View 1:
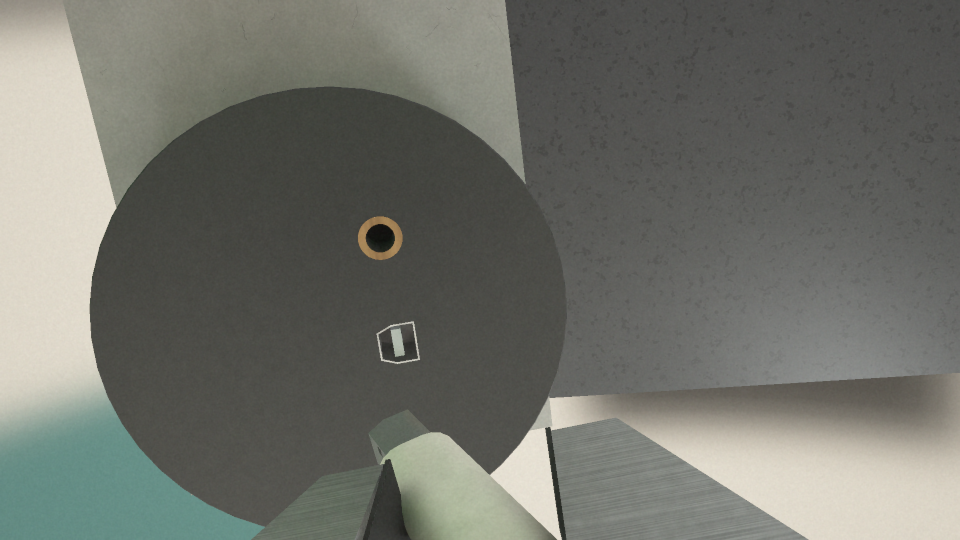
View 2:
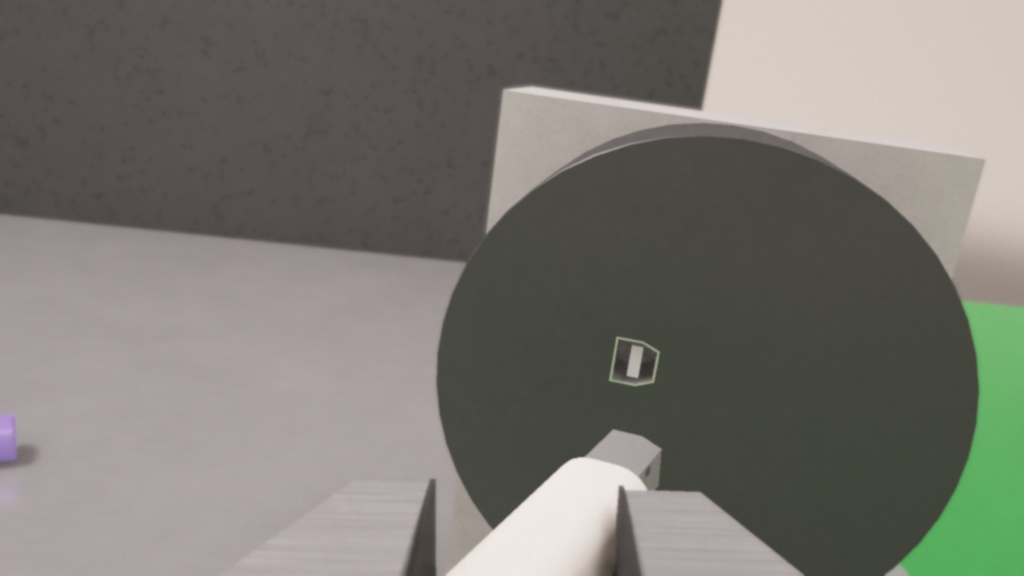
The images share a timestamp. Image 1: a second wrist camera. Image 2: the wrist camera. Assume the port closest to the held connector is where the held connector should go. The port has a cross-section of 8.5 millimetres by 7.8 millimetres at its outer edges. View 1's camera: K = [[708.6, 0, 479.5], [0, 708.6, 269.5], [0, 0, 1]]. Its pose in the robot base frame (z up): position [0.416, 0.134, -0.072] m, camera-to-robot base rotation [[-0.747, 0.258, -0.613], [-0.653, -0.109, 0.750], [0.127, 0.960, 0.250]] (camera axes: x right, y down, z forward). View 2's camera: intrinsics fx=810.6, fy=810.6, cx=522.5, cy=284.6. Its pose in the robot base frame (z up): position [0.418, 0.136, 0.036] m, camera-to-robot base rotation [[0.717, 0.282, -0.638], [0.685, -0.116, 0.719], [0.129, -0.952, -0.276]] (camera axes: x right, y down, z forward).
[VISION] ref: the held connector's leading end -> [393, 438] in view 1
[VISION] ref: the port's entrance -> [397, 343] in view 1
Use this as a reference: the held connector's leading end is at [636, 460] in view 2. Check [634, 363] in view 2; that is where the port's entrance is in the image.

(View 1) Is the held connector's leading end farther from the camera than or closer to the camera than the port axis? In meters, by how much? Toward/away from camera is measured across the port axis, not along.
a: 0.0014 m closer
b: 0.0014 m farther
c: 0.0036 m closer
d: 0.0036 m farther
b
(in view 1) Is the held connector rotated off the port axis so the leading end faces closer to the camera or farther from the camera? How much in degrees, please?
2 deg farther
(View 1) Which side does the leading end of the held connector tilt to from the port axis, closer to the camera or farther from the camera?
farther
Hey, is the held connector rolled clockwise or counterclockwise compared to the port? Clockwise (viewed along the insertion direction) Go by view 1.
counterclockwise
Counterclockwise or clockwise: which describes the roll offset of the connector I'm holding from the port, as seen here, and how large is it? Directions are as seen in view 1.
Counterclockwise, 6°.
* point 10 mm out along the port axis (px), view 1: [399, 359]
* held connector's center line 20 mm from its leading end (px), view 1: [437, 491]
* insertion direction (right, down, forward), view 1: [-0.15, -0.23, 0.96]
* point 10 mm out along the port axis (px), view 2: [631, 381]
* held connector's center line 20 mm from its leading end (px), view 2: [579, 524]
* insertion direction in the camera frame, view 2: [0.19, -0.25, 0.95]
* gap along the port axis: 0.0427 m
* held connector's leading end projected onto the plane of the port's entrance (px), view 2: [649, 359]
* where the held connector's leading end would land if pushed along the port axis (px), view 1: [386, 351]
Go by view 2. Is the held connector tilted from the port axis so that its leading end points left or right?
right
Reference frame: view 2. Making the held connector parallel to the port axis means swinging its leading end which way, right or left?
left
